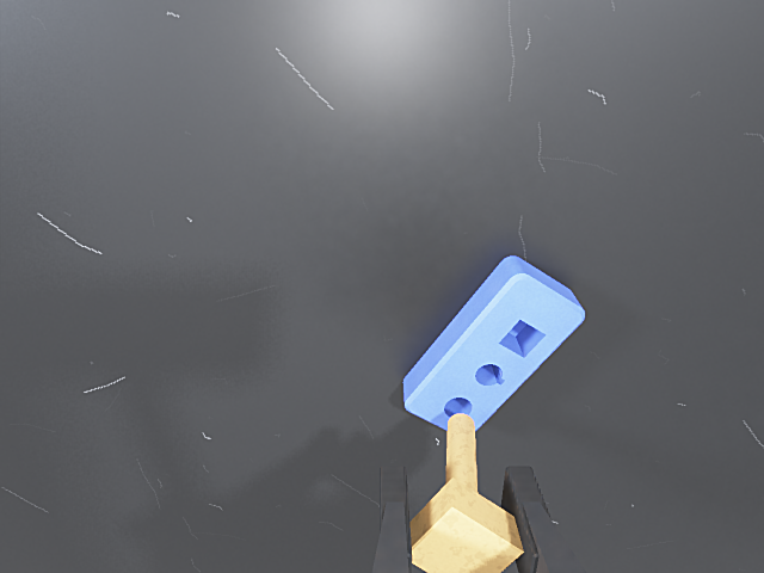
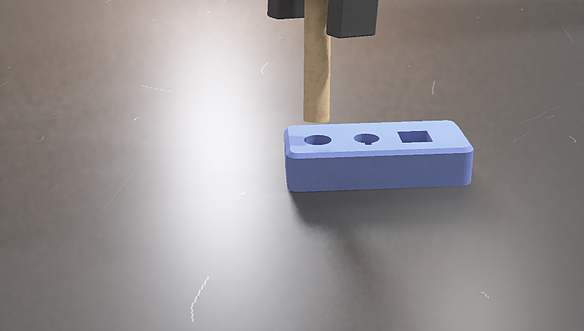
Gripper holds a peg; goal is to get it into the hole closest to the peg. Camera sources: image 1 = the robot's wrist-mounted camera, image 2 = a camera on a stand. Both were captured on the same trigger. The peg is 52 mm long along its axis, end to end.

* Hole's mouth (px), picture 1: [458, 408]
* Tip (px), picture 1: [461, 424]
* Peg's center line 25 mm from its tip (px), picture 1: [461, 477]
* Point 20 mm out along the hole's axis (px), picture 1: [466, 452]
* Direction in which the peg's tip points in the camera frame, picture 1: [0.14, -0.36, 0.92]
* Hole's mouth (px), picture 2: [317, 139]
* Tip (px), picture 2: [316, 120]
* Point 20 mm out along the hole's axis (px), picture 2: [317, 84]
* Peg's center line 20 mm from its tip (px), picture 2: [317, 61]
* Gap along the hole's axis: 7.3 mm
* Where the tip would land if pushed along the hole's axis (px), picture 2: [316, 140]
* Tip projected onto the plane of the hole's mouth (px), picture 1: [458, 409]

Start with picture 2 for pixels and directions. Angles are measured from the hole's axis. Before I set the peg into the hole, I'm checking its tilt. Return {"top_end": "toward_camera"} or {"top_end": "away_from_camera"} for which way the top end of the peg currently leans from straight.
{"top_end": "away_from_camera"}

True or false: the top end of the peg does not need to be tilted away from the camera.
True

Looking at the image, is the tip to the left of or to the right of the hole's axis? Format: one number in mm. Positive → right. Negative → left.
-0.5

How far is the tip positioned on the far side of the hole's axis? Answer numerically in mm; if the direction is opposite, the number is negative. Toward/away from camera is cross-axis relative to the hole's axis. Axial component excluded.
-0.4

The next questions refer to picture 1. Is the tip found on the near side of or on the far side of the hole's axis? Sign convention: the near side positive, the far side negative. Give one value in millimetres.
-0.6
